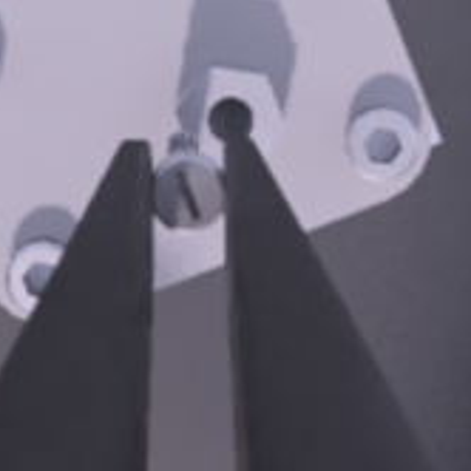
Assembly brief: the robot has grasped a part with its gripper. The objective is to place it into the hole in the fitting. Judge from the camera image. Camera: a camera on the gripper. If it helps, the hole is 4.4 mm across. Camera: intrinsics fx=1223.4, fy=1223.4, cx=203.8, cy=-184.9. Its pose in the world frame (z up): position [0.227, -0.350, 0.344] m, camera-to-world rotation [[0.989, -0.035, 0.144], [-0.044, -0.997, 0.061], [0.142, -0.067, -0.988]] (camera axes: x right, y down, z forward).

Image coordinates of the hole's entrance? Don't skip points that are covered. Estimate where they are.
(230, 120)

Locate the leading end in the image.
(182, 146)

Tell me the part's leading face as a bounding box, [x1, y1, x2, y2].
[166, 129, 198, 163]

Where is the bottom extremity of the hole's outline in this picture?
(230, 144)

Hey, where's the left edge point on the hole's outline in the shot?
(207, 120)

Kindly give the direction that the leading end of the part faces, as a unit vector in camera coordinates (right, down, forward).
[-0.04, 0.11, 0.99]

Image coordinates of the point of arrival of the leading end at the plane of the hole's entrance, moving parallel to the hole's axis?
(182, 145)

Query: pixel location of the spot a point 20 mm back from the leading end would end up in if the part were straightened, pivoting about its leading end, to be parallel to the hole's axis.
(181, 212)

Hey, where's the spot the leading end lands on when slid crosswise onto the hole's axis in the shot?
(231, 121)

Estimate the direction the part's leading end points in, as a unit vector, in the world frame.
[0.10, -0.05, -0.99]

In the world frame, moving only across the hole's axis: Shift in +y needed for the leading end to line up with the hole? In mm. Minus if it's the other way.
2.1

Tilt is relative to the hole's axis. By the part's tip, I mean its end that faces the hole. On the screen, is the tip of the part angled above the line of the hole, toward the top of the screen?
No

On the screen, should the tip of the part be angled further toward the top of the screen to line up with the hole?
Yes

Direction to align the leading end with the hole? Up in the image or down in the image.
up
